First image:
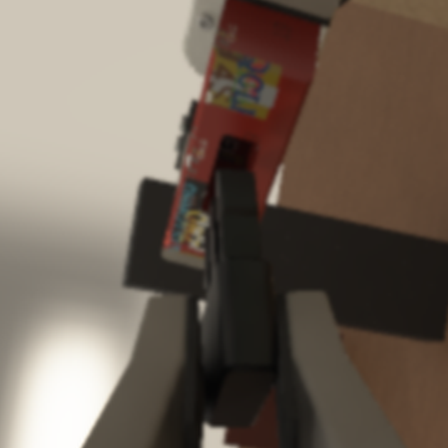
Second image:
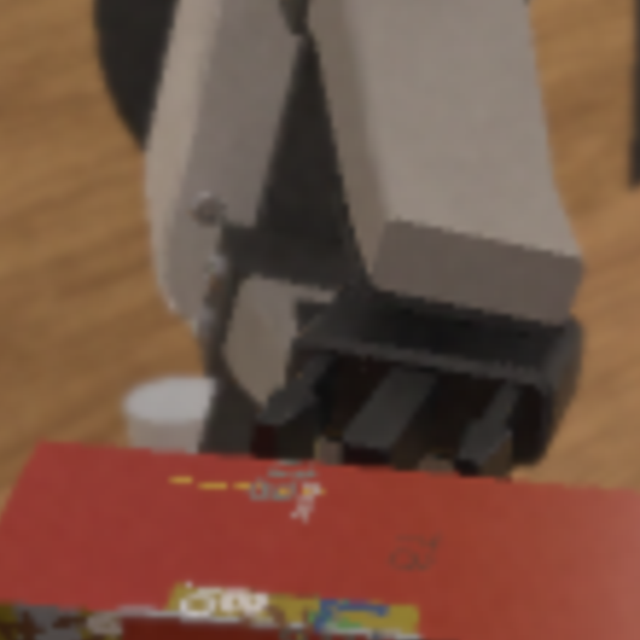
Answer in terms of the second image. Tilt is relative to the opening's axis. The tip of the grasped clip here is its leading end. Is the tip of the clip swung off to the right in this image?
No.

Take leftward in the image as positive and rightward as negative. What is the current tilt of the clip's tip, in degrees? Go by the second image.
8°

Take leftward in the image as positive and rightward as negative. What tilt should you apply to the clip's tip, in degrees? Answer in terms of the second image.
-8°

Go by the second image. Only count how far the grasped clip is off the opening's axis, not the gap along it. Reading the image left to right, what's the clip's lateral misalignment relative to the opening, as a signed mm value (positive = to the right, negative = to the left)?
-6 mm

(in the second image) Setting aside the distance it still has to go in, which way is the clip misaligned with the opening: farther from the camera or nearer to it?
Farther

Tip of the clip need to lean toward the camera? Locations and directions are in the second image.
No

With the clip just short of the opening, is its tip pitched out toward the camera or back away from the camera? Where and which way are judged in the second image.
Out toward the camera

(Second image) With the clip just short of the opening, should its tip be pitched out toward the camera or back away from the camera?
Back away from the camera
